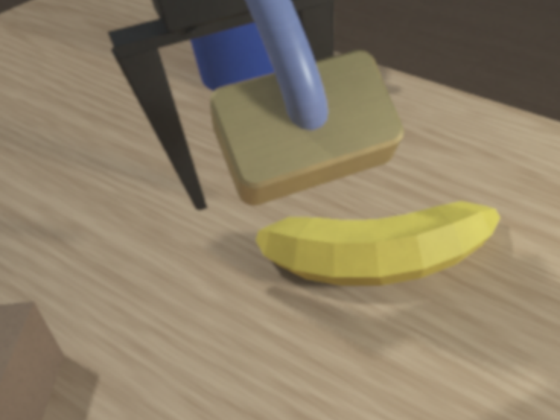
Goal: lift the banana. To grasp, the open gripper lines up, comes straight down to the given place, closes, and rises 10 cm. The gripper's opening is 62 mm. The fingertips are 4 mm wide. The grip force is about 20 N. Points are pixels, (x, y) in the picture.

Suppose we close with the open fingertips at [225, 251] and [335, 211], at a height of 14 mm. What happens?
It slips out of the fingers as they lift.
